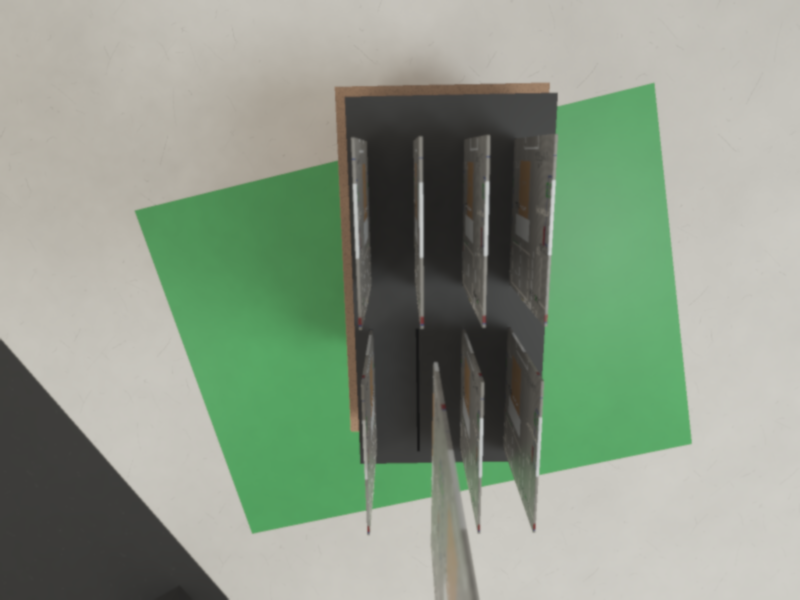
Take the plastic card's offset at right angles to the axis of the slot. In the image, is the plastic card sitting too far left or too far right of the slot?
Right

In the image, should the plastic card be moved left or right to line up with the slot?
Left

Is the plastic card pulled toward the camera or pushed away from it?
pulled
